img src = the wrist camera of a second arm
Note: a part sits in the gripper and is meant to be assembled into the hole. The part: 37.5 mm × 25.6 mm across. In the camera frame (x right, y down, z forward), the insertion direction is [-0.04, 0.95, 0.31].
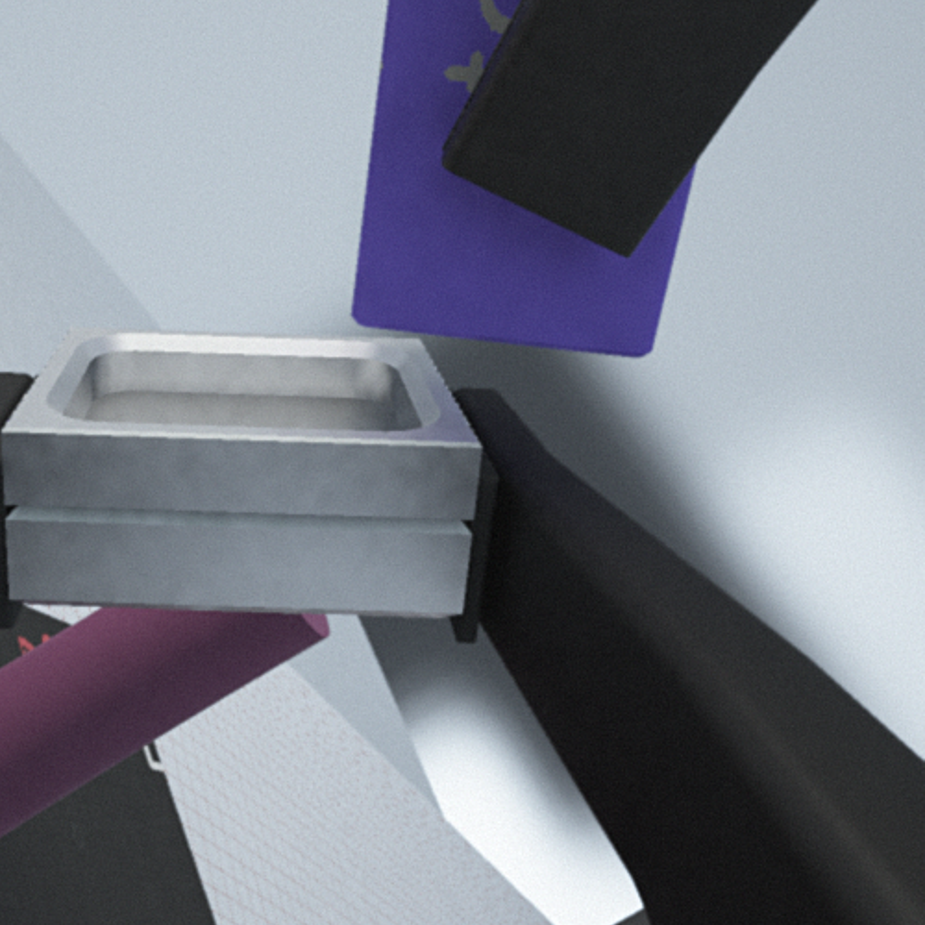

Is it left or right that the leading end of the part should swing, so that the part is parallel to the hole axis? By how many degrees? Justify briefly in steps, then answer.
Leading end at (490, 315)
10 mm back along its center line: (502, 243)
If it were straight, that would be at (498, 242)
The difference has a component of 3.5 px right
At about 7.68 px/mm, that's 3.5 / 7.68 = 0.5 mm
Its tail end leans asin(0.5 / 10) = 3° that way, so its leading end points left
Answer: Right, 3 degrees

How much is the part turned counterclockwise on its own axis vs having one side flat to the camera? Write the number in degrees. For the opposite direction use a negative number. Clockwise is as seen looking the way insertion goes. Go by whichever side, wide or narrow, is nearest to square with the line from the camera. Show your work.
Across its leading end, its midline runs from (359, 300) to (624, 330)
Square to the camera, that would run from (361, 296) to (627, 335)
So it's rolled about 8° counterclockwise
Answer: 8

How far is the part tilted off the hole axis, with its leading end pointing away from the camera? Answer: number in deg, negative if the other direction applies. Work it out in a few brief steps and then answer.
If it were straight, the part would be seen about 76° from end-on
It's seen about 74° from end-on
Its tail end leans 76 - 74 = 2° towards the camera, so its leading end points away from the camera
Answer: 2

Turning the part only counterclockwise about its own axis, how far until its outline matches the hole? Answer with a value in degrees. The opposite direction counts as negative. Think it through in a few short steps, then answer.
Across its leading end, its midline runs from (359, 300) to (624, 330)
Matched to the hole, that would run from (359, 305) to (619, 325)
So it's rolled about 8° clockwise
Answer: 8

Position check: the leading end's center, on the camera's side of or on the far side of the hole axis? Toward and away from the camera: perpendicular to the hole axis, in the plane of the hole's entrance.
Far side

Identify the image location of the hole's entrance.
(244, 376)

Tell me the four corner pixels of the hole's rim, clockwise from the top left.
(97, 335), (393, 346), (432, 426), (53, 414)

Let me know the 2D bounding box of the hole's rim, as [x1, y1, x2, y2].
[53, 335, 432, 426]

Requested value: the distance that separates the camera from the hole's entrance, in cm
12.8 cm

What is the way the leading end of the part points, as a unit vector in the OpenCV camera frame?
[-0.08, 0.93, 0.35]

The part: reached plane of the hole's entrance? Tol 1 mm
No

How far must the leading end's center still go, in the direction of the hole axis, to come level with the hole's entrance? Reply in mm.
8.5 mm

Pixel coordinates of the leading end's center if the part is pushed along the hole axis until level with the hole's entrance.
(483, 374)
